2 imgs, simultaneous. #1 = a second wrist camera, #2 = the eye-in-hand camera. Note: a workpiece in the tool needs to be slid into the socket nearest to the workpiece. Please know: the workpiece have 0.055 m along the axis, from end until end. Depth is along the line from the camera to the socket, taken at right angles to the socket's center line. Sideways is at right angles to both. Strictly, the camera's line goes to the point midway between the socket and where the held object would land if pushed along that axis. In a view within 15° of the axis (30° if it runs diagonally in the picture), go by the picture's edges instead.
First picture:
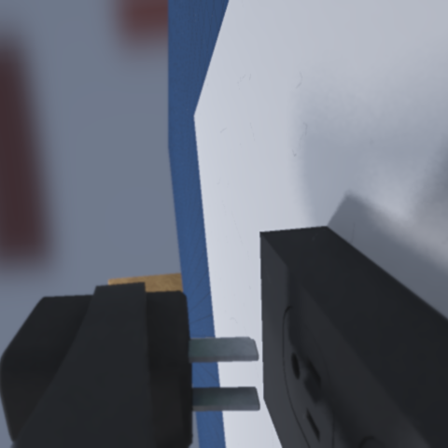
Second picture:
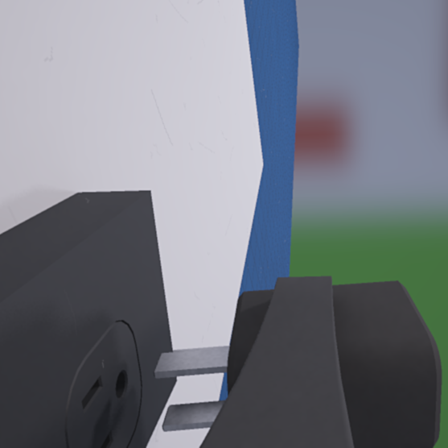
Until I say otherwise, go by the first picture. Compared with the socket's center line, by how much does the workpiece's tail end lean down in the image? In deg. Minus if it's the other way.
-3
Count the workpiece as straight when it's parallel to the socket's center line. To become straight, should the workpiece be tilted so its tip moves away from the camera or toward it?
It should be tilted so its tip moves away from the camera.
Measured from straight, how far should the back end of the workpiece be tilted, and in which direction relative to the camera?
5°, toward the camera
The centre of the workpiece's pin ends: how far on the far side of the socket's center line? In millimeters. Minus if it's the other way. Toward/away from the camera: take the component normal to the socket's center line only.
6.7
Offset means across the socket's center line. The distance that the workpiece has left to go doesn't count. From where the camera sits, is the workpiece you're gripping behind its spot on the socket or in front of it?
Behind
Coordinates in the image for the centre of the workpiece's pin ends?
(254, 360)
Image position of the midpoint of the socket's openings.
(304, 382)
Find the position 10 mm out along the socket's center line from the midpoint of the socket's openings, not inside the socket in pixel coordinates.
(257, 386)
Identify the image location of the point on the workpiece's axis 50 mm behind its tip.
(48, 365)
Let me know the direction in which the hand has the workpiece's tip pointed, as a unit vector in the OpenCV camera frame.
[0.99, -0.07, -0.13]
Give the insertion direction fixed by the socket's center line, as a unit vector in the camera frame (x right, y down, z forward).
[0.99, -0.09, -0.04]
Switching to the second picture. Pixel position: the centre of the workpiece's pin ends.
(166, 376)
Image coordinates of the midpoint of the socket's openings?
(109, 403)
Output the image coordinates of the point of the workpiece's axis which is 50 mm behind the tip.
(395, 358)
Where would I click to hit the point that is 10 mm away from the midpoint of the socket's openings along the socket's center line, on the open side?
(160, 402)
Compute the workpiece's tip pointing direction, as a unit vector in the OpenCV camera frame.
[-1.00, 0.06, -0.07]
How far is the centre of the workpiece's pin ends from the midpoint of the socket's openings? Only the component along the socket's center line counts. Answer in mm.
8.5 mm
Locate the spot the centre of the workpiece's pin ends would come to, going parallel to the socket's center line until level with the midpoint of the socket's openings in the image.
(127, 377)
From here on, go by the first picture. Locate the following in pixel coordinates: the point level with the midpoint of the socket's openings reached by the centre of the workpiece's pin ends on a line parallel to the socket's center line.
(291, 357)
